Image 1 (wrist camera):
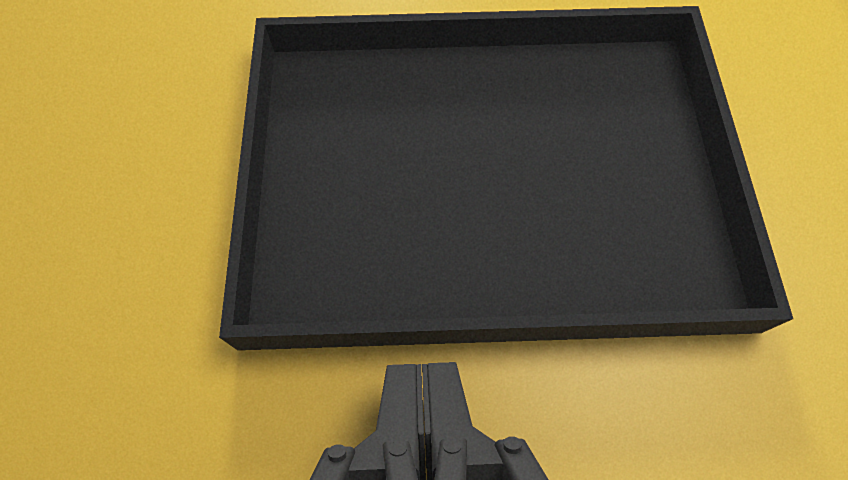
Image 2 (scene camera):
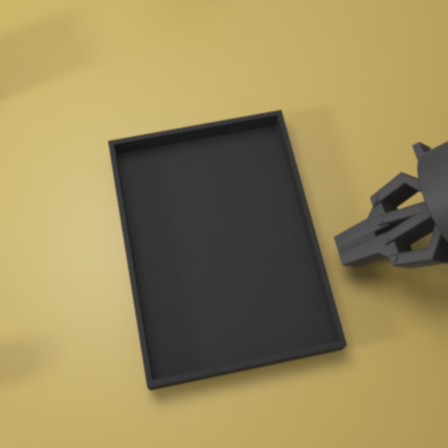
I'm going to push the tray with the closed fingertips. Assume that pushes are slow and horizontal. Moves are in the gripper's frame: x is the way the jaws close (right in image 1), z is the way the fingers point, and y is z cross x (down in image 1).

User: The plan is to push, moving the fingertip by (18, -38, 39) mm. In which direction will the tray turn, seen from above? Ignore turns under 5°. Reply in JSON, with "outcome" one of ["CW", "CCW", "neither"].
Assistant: {"outcome": "neither"}
